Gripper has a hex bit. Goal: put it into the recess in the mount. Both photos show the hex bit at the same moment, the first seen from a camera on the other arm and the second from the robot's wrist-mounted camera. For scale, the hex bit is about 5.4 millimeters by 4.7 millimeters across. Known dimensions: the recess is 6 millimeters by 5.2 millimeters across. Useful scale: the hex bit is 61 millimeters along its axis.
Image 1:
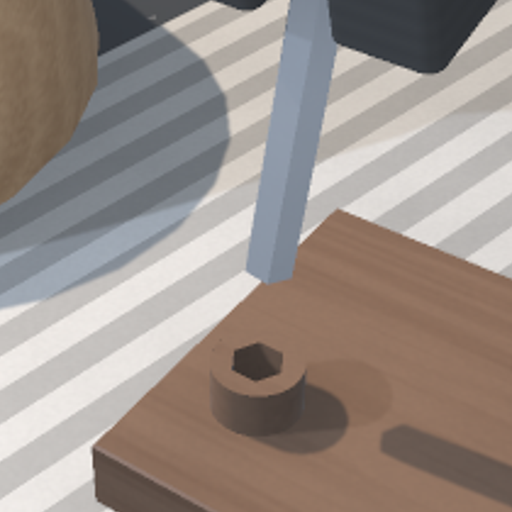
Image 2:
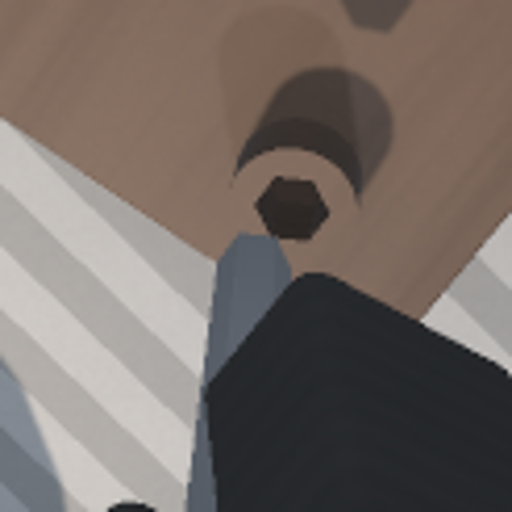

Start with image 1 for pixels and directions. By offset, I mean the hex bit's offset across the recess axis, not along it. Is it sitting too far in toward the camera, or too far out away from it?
Too far out away from it
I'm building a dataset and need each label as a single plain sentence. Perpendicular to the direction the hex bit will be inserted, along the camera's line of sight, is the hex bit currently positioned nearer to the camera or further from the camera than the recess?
It is positioned further from the camera.
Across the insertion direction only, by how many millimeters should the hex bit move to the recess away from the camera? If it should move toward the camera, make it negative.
-1.6 mm
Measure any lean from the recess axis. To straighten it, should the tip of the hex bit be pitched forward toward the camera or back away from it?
The tip should be pitched forward toward the camera.
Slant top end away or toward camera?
away
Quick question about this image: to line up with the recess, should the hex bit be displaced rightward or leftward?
It should be displaced leftward.
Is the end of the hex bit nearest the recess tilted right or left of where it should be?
left
